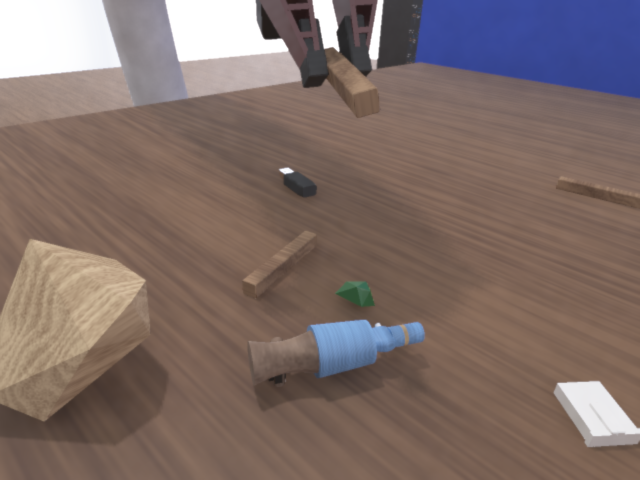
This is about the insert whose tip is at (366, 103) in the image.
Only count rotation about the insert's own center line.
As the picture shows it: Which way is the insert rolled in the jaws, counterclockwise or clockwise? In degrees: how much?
counterclockwise, 10.5 degrees
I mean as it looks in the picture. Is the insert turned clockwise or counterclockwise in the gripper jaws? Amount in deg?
counterclockwise, 10.5 degrees
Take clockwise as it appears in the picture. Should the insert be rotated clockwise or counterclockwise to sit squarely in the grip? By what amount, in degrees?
clockwise, 10.5 degrees
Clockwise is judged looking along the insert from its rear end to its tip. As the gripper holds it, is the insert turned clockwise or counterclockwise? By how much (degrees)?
clockwise, 10.5 degrees
